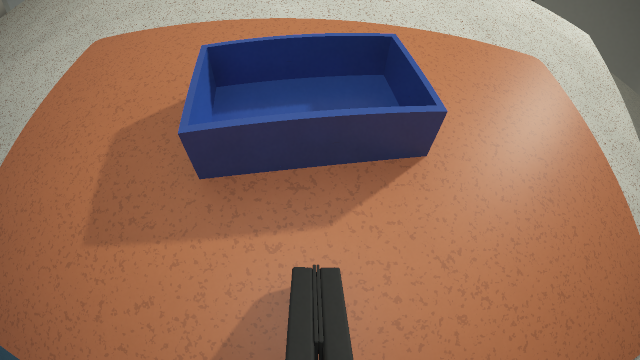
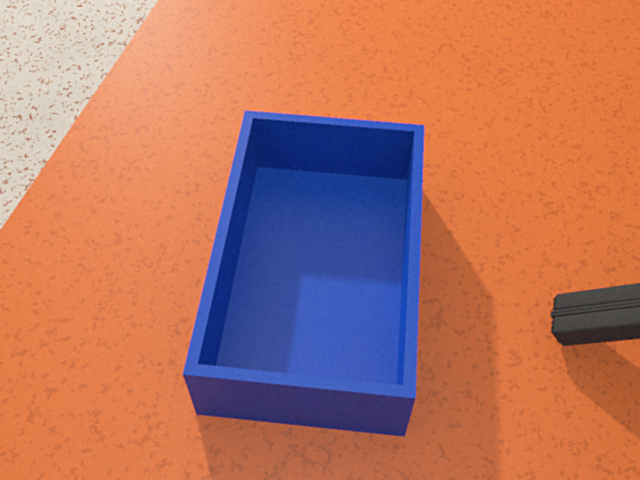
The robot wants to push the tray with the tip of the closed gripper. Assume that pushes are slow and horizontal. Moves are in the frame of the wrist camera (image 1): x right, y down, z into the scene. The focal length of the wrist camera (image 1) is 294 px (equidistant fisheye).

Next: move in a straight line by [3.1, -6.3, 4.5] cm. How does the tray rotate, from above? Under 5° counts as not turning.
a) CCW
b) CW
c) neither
a

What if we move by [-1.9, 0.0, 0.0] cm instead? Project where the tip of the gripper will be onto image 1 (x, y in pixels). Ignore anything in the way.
[268, 273]

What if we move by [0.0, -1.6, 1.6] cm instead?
[316, 228]

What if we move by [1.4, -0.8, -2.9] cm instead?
[364, 279]

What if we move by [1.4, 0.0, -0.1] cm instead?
[351, 275]
